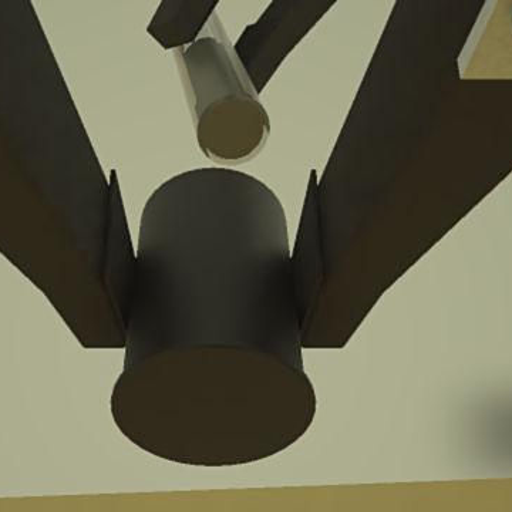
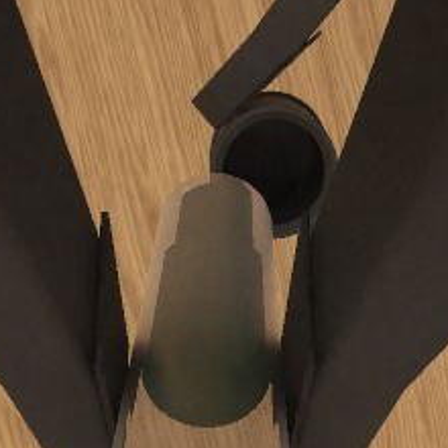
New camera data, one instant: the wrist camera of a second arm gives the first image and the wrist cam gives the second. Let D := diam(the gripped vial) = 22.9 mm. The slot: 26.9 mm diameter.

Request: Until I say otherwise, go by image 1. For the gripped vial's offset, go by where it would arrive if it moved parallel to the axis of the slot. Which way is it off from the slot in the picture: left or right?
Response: Right

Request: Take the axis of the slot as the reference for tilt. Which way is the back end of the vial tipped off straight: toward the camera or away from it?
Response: The back end is tipped away from the camera.

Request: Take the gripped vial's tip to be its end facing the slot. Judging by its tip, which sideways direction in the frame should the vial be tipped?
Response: Left

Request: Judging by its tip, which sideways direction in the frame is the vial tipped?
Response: Right

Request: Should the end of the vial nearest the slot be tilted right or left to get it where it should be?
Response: left

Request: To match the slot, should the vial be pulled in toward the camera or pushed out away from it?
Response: Pulled in

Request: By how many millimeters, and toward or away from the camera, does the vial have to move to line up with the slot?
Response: 13 mm toward the camera.

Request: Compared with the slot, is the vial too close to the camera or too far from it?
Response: Too far
